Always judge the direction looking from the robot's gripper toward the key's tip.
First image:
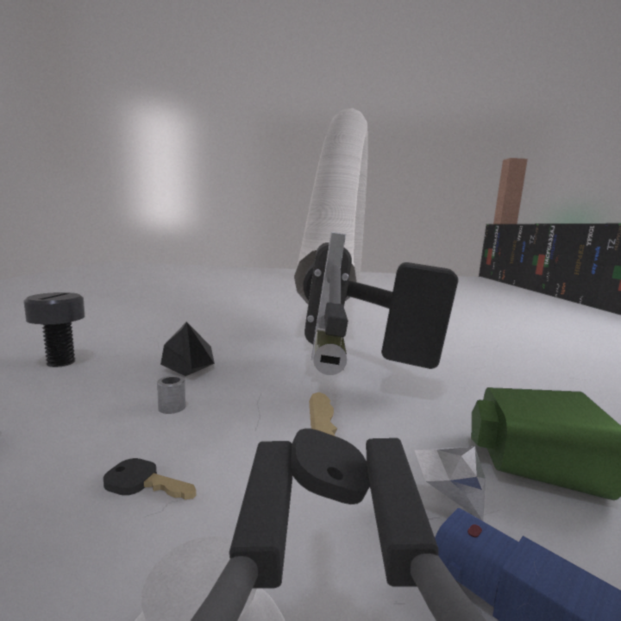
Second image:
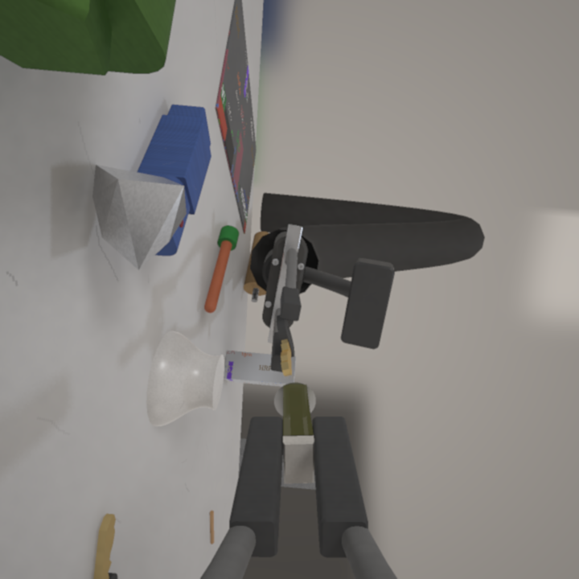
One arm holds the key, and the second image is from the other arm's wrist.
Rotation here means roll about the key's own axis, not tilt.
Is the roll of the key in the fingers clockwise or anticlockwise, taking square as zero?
Clockwise
